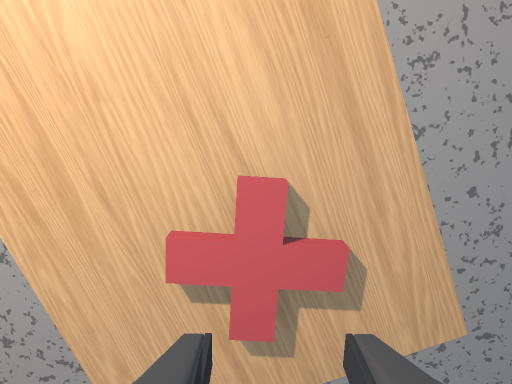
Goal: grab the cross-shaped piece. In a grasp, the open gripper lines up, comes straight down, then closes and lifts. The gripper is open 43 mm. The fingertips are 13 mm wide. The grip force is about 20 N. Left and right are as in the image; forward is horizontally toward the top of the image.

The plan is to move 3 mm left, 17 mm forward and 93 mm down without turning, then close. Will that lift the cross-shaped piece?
Yes
